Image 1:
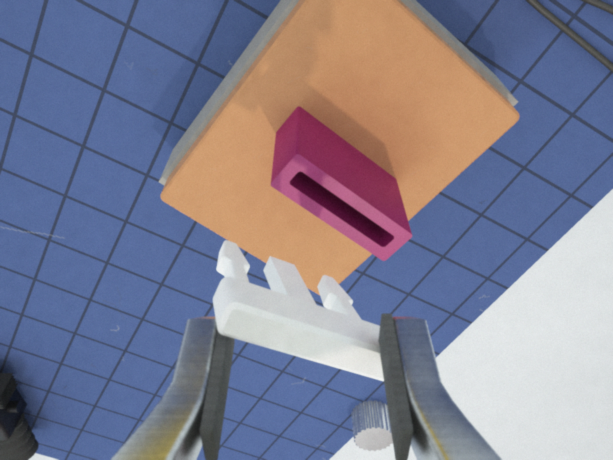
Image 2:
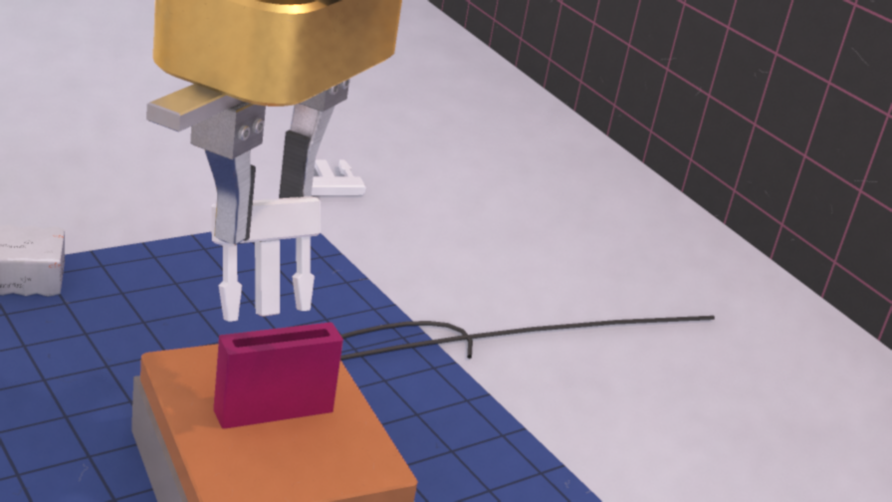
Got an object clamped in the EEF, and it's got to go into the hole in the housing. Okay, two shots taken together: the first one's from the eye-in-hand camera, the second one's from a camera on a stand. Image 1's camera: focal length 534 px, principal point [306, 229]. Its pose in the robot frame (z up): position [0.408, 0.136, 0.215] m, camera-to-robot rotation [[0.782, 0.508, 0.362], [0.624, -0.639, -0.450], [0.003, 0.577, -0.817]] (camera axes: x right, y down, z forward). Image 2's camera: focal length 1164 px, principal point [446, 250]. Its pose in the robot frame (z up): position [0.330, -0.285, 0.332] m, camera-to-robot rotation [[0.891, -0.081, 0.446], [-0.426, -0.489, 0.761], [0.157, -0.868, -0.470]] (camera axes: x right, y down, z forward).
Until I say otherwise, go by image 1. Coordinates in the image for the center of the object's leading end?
[278, 266]
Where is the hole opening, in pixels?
[343, 211]
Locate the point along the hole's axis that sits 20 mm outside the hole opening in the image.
[348, 250]
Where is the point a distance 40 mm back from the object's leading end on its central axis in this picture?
[314, 341]
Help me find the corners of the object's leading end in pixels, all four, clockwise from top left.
[224, 239], [334, 278], [327, 291], [218, 254]
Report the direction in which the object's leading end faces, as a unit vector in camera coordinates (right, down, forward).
[-0.24, -0.33, 0.91]
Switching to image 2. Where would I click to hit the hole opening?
[281, 337]
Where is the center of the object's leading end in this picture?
[267, 314]
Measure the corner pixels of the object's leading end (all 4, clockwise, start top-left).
[223, 319], [304, 307], [310, 309], [229, 321]
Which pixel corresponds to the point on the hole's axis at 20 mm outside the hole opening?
[286, 294]
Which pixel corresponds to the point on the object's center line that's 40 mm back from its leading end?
[266, 206]
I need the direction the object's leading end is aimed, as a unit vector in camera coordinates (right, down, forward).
[-0.02, 0.99, 0.17]
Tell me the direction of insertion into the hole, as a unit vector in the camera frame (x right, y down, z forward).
[-0.16, 0.87, 0.47]
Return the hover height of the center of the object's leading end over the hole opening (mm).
22.1 mm
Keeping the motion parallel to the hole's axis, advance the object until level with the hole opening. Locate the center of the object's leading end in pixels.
[262, 363]
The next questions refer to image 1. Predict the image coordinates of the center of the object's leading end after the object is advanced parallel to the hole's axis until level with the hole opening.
[281, 222]
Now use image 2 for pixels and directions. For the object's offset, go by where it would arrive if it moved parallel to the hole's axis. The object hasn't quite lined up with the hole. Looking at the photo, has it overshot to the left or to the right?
It has overshot to the left.
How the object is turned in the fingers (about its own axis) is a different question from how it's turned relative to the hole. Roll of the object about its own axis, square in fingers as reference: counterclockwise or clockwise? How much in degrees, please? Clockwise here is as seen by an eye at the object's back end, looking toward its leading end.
Clockwise, 26°
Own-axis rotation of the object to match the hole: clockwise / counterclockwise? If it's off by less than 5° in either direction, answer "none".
Clockwise
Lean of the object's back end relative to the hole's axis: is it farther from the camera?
Yes
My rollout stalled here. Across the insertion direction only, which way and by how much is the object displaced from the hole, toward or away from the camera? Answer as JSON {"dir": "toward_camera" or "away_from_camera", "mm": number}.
{"dir": "toward_camera", "mm": 18.7}
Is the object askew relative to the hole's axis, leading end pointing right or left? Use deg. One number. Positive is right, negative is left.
6
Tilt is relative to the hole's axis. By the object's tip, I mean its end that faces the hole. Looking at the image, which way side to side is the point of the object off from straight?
Right
